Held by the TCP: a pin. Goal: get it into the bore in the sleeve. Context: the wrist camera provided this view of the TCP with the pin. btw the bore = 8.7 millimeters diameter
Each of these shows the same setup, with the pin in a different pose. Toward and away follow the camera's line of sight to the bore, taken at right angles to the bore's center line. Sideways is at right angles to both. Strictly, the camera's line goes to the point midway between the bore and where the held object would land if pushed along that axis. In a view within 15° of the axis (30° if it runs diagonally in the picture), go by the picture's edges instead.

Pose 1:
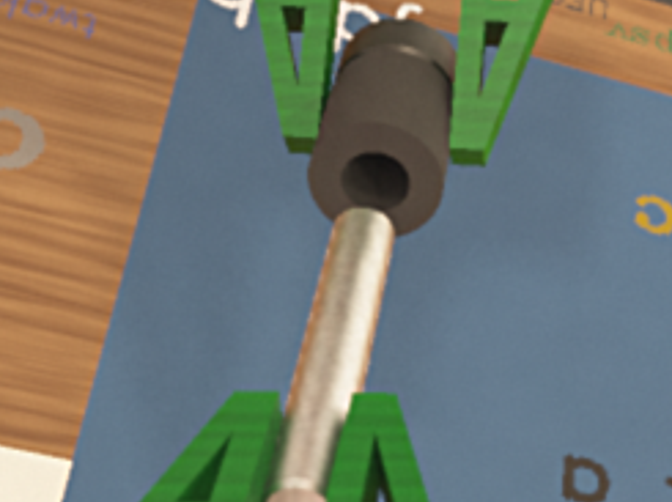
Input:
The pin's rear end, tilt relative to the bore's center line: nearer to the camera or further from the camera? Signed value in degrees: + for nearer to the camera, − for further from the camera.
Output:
0
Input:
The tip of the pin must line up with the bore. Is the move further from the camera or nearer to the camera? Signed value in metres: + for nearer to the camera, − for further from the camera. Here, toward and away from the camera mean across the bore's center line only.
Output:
0.000
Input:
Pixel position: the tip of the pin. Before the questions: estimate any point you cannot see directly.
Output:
(364, 230)
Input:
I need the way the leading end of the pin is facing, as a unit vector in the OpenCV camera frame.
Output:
[0.02, -0.58, 0.81]

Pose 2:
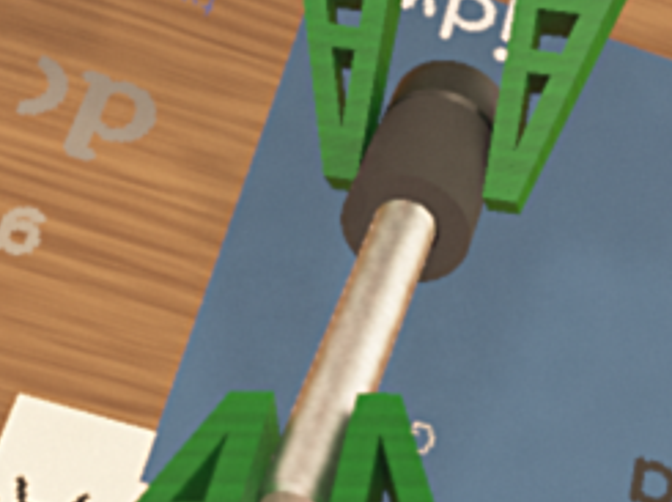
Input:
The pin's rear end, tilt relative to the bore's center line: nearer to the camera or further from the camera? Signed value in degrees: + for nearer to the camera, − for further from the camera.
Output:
0
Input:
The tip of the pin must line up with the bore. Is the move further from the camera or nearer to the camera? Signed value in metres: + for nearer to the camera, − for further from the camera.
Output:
-0.010
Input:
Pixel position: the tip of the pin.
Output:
(405, 222)
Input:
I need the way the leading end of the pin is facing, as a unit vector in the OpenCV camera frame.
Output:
[0.14, -0.61, 0.78]

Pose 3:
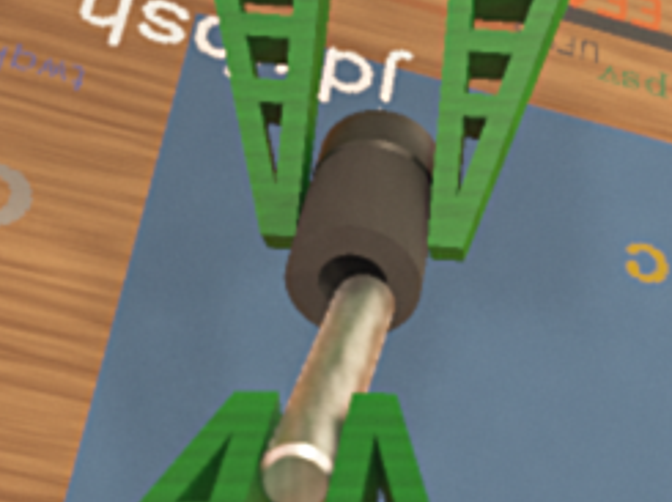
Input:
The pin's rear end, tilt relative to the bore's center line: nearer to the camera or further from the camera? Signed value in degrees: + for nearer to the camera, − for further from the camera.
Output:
+15
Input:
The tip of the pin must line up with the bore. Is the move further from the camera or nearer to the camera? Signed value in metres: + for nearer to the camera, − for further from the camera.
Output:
-0.001
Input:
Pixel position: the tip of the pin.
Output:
(364, 302)
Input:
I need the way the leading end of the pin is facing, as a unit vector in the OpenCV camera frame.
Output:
[0.00, -0.35, 0.94]

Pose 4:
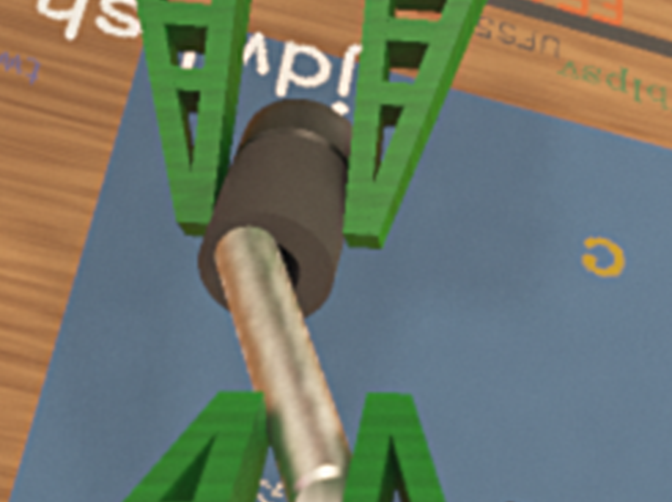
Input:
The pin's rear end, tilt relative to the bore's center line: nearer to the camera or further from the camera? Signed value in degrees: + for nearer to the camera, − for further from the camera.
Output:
+10
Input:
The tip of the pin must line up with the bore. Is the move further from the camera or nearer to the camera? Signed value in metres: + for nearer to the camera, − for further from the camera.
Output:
-0.007
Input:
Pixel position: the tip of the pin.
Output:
(245, 251)
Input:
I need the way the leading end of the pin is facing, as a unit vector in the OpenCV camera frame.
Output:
[-0.33, -0.51, 0.79]

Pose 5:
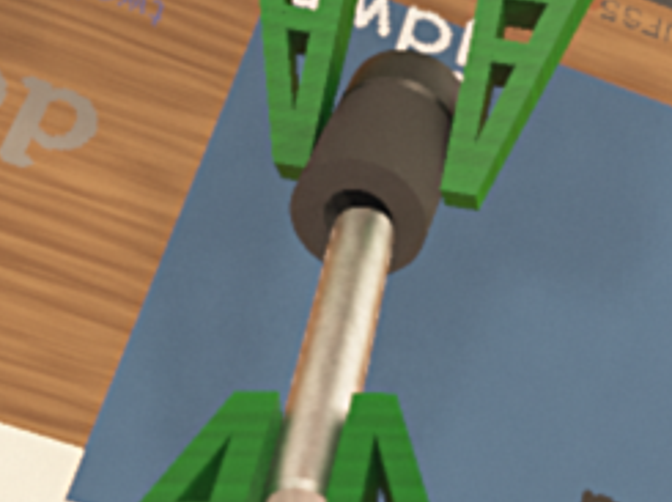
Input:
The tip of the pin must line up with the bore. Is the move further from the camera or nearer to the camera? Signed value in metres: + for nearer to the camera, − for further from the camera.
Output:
-0.002
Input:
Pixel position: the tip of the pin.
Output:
(364, 230)
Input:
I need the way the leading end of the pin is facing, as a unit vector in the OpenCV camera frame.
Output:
[0.02, -0.58, 0.81]

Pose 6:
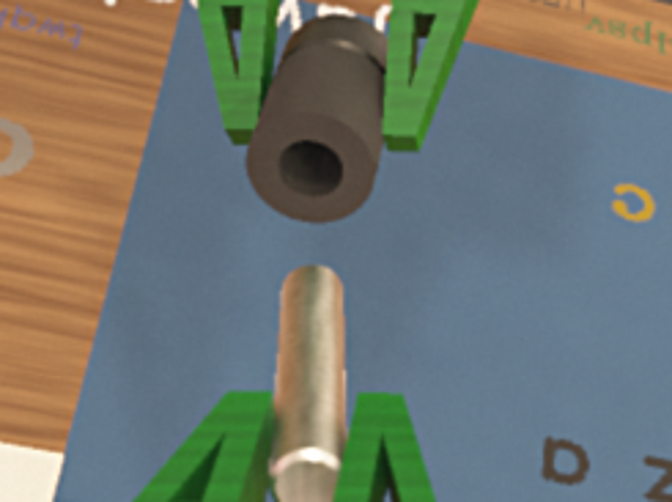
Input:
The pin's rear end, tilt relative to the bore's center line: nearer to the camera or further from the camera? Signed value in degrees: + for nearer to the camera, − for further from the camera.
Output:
+15
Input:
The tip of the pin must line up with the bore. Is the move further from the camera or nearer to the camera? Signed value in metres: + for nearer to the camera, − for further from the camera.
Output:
+0.002
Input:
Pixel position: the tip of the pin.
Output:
(312, 290)
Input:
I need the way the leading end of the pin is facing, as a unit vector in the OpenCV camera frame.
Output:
[-0.15, -0.39, 0.91]

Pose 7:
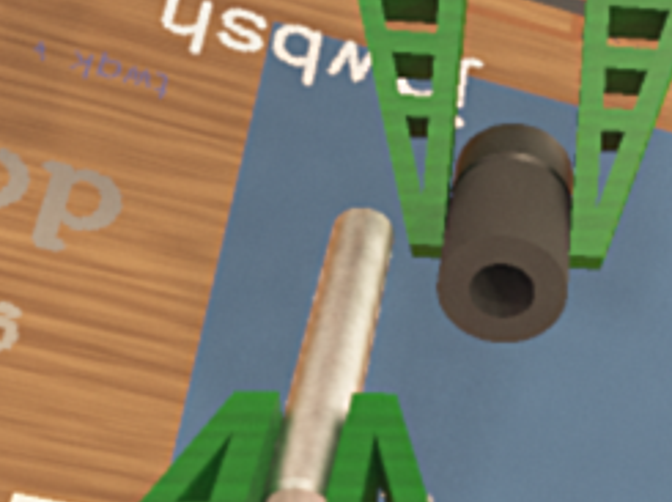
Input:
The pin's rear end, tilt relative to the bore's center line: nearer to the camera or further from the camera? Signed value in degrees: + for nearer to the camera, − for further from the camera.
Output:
0
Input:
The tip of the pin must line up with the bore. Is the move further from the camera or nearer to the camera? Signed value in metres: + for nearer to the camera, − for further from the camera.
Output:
-0.012
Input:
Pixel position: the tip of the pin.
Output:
(364, 230)
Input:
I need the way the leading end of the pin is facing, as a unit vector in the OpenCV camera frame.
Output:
[0.02, -0.58, 0.81]

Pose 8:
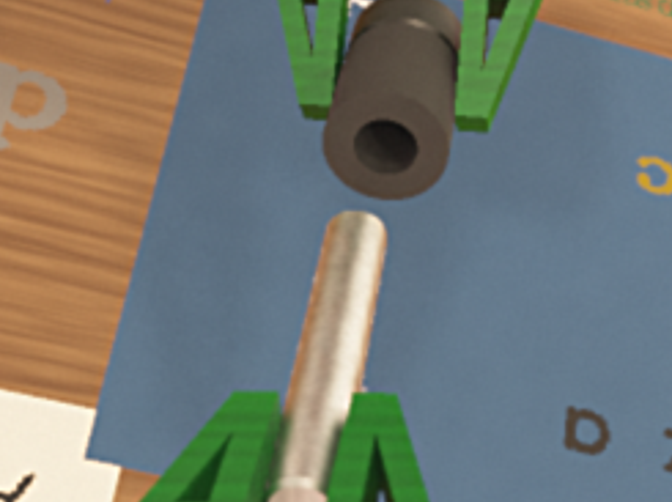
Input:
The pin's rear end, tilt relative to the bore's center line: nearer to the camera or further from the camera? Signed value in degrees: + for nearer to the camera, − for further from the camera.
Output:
+3
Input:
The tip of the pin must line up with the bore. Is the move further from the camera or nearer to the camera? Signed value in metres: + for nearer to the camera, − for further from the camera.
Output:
-0.004
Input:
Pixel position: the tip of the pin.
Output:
(356, 233)
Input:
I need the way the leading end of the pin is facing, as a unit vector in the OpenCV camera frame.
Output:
[-0.01, -0.57, 0.82]
